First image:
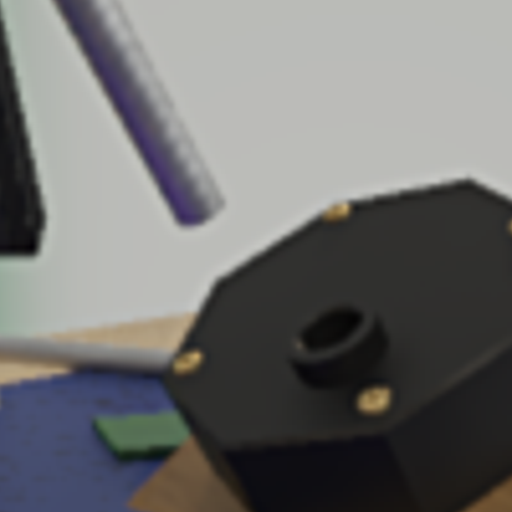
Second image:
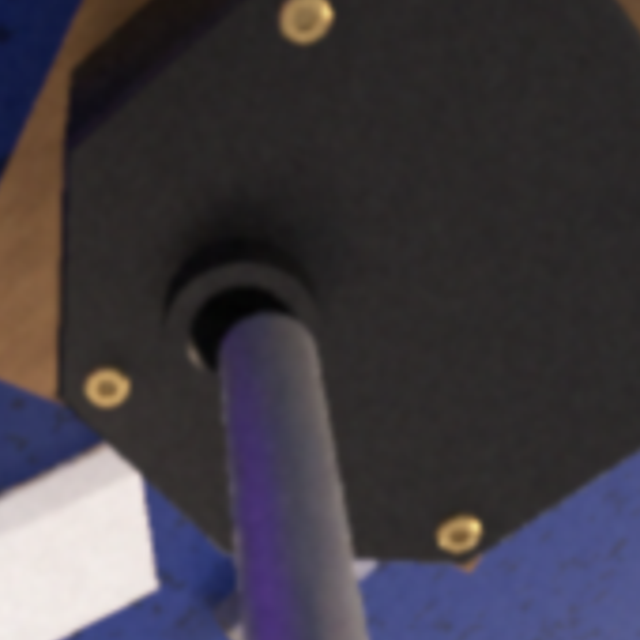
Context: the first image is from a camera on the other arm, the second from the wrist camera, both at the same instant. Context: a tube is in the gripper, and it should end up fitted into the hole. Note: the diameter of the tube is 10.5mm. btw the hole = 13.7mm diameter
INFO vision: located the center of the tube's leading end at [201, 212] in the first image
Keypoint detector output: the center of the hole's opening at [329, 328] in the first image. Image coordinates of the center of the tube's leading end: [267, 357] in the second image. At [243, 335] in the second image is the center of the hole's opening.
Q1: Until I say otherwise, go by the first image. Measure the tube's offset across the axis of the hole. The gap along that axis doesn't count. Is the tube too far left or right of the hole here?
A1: left

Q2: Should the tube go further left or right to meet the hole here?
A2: right
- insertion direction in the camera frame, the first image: [0.37, 0.75, 0.55]

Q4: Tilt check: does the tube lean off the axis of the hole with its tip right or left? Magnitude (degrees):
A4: right, 1°
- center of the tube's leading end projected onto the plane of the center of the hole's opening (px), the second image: [252, 232]
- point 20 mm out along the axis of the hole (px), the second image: [251, 414]
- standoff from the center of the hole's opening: 32.2 mm

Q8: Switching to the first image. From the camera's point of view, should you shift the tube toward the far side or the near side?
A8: The near side
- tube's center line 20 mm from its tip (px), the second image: [280, 452]
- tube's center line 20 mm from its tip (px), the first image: [153, 126]
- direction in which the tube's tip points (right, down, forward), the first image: [0.38, 0.75, 0.54]
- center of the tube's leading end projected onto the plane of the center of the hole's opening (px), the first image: [267, 338]
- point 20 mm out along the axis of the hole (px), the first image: [290, 250]

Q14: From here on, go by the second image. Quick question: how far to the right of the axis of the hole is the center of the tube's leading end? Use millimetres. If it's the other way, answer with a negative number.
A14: +2.6

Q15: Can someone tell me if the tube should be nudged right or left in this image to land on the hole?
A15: It should be nudged left.

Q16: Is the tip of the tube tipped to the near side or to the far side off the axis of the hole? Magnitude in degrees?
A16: far side, 1°
